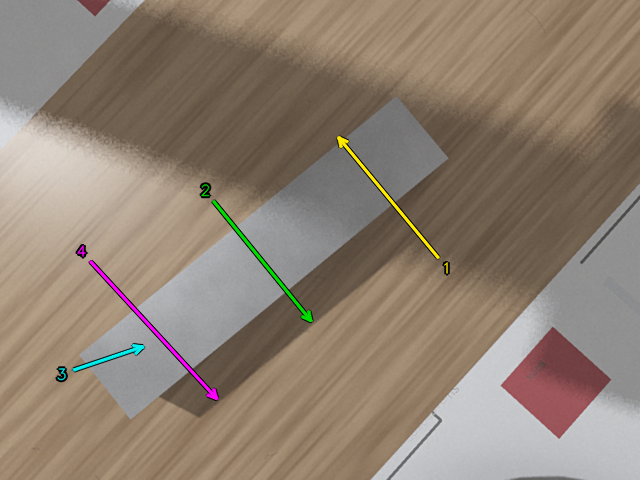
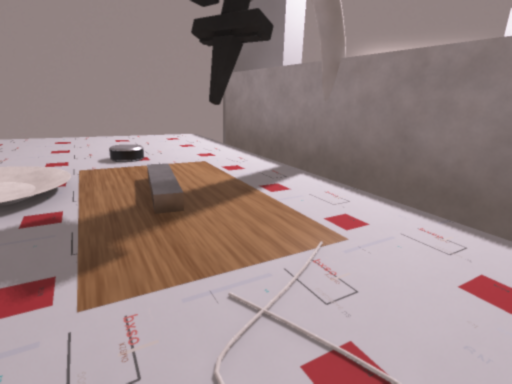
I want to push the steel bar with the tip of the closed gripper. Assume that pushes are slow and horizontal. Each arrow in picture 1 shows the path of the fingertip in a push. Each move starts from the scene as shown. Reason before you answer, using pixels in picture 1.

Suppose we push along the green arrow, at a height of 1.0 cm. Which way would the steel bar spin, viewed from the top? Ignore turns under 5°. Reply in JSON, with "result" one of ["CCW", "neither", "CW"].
Center of mass: [269, 255]
Path: [213, 201] to [310, 320]
Looking along the push, its line passes 0.6 cm right of the center of mass.
Pushing on the right turns it counterclockwise.
Answer: {"result": "CCW"}

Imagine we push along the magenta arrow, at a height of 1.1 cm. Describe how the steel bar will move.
Center of mass: [269, 255]
Path: [90, 262] to [216, 398]
Looking along the push, its line passes 7.8 cm right of the center of mass.
Pushing on the right turns it counterclockwise.
Answer: It slides, and turns counterclockwise by about 30° (seen from above).
